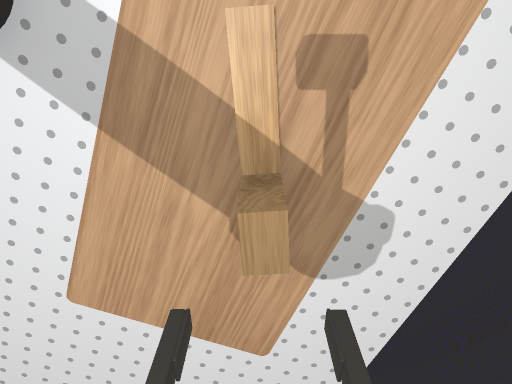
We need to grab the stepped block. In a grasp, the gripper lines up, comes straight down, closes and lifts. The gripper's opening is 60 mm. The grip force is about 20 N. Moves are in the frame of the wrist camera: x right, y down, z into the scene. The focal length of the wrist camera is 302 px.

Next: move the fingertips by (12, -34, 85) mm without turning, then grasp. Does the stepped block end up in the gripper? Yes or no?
Yes

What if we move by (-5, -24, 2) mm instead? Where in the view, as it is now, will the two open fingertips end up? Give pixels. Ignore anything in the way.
(180, 264) and (313, 264)

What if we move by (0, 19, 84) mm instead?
(216, 295) and (298, 295)

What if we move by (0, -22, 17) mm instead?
(198, 261) and (317, 261)

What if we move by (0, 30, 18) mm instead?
(199, 362) and (317, 362)
